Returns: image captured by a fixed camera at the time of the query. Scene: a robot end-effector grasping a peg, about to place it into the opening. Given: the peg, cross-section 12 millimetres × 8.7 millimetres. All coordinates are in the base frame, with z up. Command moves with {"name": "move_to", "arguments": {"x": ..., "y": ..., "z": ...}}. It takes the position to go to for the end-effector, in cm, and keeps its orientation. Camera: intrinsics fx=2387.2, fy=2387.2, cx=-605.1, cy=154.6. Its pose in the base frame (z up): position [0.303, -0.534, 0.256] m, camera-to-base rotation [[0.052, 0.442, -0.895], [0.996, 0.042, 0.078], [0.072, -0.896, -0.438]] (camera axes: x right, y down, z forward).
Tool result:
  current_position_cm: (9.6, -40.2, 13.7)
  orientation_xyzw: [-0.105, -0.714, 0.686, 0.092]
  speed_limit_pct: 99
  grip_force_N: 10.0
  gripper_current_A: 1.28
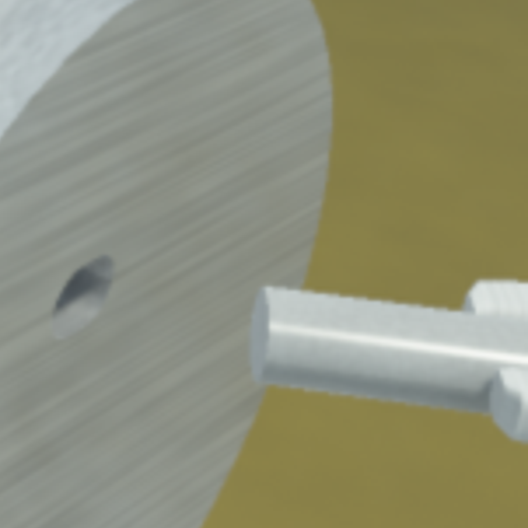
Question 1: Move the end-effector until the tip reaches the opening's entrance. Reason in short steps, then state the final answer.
Now at (9.6, -40.2, 13.7)
Move by (-1.6, -1.3, -0.5)
x: 9.6 - 1.6 = 8.0
y: -40.2 - 1.3 = -41.5
z: 13.7 - 0.5 = 13.2
Answer: {"name": "move_to", "arguments": {"x": 8.0, "y": -41.5, "z": 13.2}}
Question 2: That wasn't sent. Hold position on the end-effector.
{"name": "move_to", "arguments": {"x": 9.6, "y": -40.2, "z": 13.7}}
